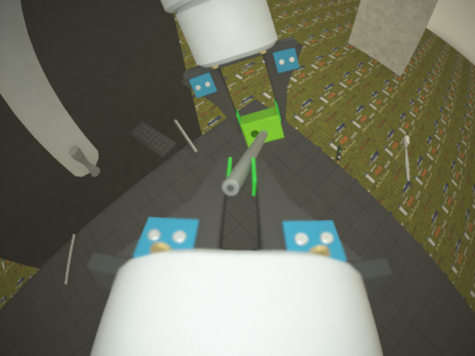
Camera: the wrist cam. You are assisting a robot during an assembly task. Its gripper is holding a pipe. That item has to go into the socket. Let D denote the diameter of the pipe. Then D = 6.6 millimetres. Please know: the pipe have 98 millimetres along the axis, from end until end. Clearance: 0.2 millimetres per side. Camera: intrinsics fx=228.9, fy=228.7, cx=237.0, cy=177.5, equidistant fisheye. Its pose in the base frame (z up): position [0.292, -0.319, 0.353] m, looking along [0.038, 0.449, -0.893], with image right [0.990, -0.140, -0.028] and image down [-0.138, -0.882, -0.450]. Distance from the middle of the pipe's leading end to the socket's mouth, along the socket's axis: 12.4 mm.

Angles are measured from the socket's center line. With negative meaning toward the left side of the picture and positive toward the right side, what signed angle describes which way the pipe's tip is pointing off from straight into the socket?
+10°
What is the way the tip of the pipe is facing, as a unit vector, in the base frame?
[0.32, 0.71, -0.63]
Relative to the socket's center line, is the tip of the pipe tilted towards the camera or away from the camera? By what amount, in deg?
Away, 14°
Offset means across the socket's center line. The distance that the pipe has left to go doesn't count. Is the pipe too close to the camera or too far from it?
Too close
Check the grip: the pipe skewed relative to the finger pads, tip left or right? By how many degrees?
Right, 12°
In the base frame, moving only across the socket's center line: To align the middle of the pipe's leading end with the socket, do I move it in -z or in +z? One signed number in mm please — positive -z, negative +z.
+5.1
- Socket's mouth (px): (255, 134)
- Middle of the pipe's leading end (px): (263, 134)
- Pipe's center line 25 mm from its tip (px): (258, 141)
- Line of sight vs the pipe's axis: 14°
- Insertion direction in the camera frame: [0.02, -0.58, 0.81]
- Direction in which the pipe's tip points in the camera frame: [0.23, -0.38, 0.89]
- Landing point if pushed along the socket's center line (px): (262, 127)
